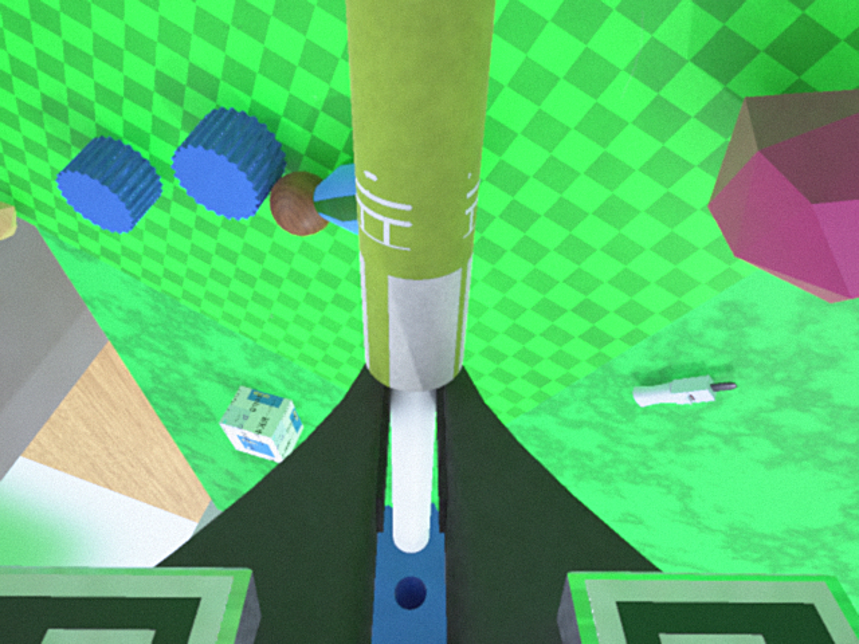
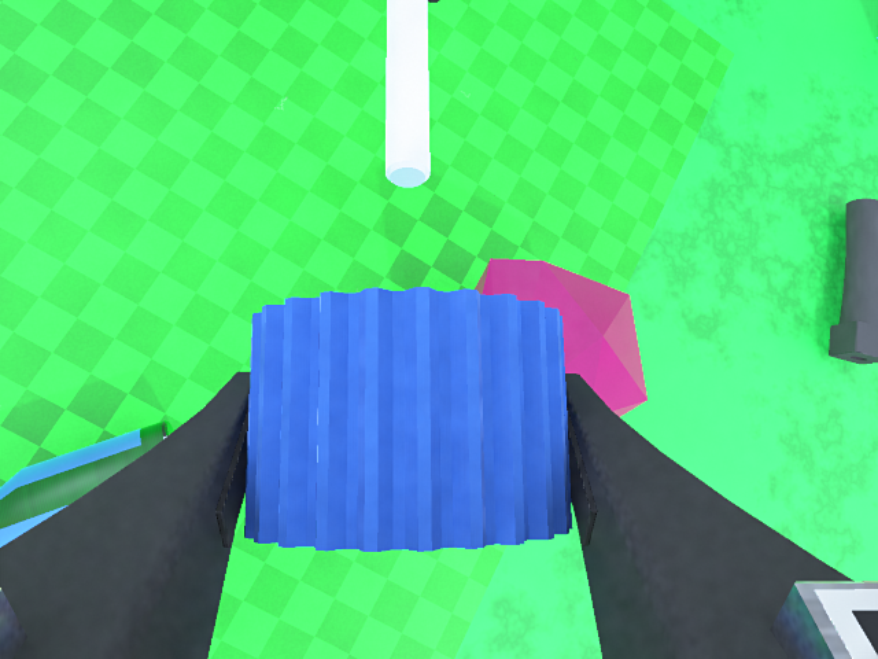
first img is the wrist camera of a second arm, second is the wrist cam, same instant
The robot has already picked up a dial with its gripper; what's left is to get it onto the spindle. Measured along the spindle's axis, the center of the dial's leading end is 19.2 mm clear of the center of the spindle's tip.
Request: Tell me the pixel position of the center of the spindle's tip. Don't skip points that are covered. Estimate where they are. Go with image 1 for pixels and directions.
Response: [411, 537]
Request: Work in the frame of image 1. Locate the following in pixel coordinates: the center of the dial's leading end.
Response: [410, 592]
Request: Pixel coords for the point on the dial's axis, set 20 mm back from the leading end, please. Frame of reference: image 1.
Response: [419, 622]
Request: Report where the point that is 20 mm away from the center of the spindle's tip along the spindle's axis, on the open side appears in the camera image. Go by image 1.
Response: [410, 594]
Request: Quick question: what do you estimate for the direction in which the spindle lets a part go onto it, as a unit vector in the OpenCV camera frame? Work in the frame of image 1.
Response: [0.03, -0.73, -0.68]
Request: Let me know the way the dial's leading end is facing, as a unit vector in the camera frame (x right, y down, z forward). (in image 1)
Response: [-0.07, -0.62, -0.78]
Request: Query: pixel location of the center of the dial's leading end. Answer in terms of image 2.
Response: [408, 323]
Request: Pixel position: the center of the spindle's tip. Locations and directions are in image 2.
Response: [407, 177]
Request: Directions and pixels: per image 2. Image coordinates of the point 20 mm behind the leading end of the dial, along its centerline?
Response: [409, 505]
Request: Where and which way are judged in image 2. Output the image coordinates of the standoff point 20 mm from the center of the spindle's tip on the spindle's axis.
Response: [408, 329]
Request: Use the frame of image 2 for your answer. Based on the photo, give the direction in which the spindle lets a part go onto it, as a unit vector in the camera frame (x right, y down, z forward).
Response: [-0.02, -0.94, 0.35]
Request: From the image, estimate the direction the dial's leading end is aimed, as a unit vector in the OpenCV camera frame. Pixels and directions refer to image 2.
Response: [-0.01, -0.98, 0.18]
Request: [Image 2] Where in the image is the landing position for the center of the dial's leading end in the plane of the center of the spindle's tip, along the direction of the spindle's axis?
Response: [408, 177]
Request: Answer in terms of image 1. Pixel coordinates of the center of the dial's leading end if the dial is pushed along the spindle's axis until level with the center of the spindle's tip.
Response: [411, 537]
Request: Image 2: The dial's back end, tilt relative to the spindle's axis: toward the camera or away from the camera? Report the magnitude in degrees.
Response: Away, 11 degrees
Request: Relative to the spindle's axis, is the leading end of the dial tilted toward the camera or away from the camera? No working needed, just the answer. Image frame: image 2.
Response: Toward
